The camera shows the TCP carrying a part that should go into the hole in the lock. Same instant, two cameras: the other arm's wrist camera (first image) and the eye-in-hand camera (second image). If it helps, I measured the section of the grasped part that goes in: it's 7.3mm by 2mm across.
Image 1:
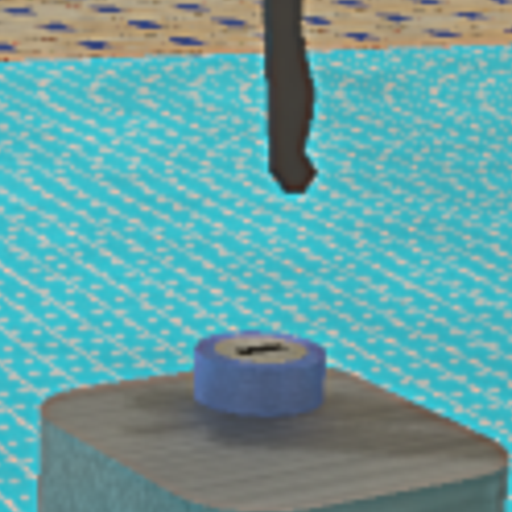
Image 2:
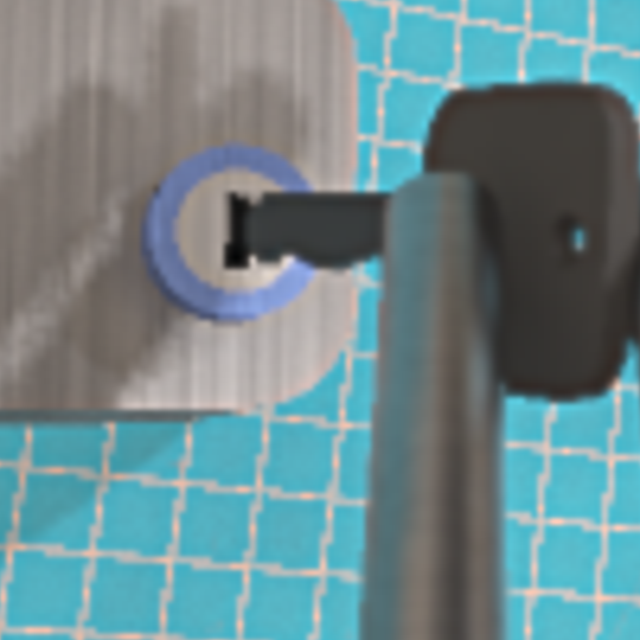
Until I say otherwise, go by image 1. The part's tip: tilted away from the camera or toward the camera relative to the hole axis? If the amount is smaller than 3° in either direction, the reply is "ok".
toward

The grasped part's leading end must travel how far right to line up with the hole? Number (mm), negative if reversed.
-4

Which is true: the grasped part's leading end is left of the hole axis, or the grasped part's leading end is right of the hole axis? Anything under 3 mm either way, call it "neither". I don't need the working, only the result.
right

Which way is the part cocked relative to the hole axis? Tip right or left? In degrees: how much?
right, 5°

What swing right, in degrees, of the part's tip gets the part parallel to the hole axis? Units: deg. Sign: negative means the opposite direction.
-5

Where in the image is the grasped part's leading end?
(294, 193)

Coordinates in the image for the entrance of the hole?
(260, 349)

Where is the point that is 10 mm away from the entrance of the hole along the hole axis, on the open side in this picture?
(264, 281)

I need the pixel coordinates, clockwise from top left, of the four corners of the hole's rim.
(232, 350), (278, 343), (289, 348), (242, 355)

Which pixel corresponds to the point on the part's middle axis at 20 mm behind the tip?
(289, 49)

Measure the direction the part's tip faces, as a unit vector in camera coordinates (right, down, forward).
[0.04, 1.00, 0.04]

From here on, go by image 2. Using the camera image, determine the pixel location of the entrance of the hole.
(238, 230)

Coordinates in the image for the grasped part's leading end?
(255, 229)

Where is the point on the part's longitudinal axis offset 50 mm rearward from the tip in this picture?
(591, 241)

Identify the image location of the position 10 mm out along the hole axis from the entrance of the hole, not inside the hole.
(255, 218)

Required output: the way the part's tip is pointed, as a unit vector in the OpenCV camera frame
[-0.66, 0.00, 0.75]

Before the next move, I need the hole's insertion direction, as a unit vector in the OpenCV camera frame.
[-0.38, 0.15, 0.91]

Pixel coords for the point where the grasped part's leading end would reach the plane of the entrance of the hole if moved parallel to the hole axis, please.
(215, 256)

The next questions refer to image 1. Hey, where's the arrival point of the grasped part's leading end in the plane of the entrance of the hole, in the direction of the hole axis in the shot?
(286, 351)

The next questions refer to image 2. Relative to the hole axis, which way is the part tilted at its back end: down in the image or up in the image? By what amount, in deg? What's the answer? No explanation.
down, 7°

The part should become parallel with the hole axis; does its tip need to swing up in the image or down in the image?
down

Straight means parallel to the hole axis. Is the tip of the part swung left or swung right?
It's swung left.

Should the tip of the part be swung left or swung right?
It should be swung right.
